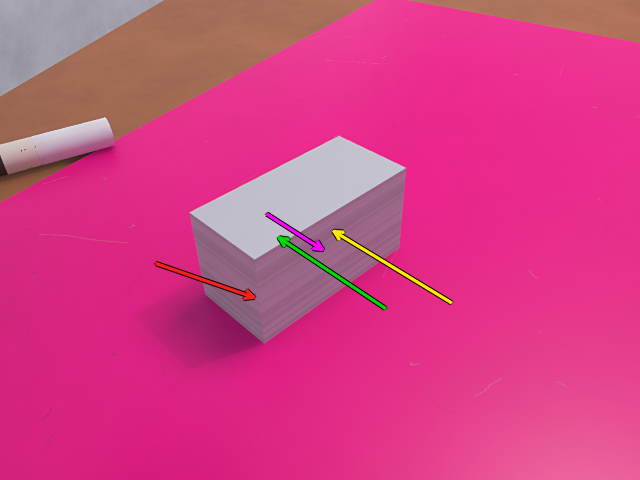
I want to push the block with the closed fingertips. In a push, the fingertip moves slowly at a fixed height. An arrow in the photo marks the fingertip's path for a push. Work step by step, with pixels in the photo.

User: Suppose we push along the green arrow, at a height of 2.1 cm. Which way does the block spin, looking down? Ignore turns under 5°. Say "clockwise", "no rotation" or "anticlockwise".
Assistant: Center of mass: [304, 231]
Path: [384, 308] to [279, 238]
Looking along the push, its line passes 1.0 cm left of the center of mass.
Pushing on the left turns it clockwise.
Answer: clockwise
